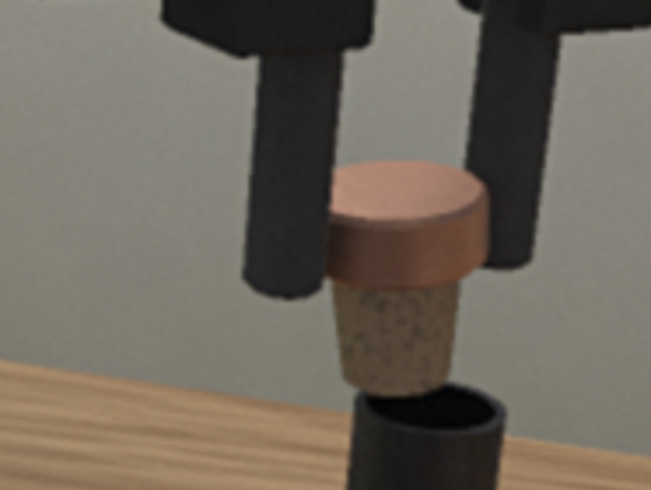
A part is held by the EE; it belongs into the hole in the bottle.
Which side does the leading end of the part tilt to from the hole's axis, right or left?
Right

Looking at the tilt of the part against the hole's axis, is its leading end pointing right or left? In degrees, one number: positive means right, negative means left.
6

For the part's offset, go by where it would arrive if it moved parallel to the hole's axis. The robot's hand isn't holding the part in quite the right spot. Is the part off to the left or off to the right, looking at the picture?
It's off to the left.

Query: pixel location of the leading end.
x=395, y=372

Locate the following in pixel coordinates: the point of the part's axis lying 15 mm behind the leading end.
x=395, y=276

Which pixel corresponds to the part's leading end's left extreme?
x=341, y=371

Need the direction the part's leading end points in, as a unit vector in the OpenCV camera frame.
[0.05, 0.89, 0.45]

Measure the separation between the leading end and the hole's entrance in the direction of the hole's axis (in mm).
4

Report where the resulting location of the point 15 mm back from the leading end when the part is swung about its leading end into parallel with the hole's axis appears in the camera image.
x=406, y=273

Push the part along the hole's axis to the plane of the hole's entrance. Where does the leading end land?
x=392, y=398

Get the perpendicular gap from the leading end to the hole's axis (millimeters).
6
